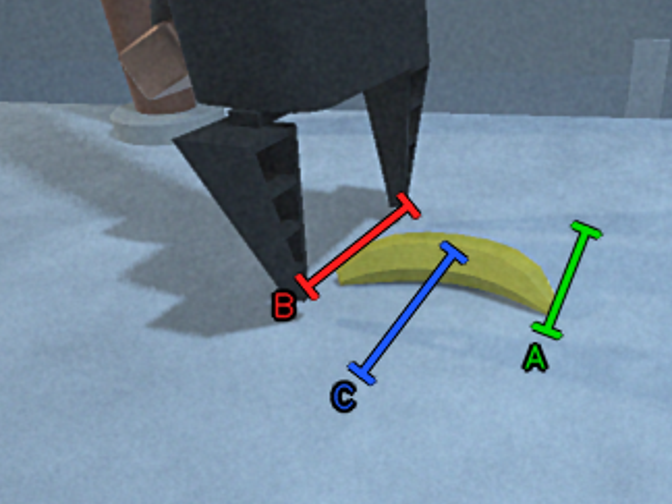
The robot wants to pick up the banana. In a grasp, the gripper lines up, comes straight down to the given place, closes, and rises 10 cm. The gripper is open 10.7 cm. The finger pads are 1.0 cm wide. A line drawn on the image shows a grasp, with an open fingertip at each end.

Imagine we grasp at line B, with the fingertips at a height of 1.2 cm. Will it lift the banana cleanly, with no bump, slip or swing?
No.
